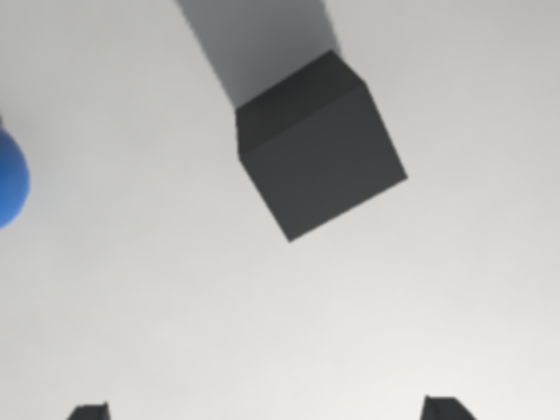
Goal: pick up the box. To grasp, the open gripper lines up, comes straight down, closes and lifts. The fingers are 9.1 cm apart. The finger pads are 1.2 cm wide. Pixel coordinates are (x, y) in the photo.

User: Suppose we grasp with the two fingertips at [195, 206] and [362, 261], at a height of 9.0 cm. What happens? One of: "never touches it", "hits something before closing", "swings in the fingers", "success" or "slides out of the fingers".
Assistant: slides out of the fingers
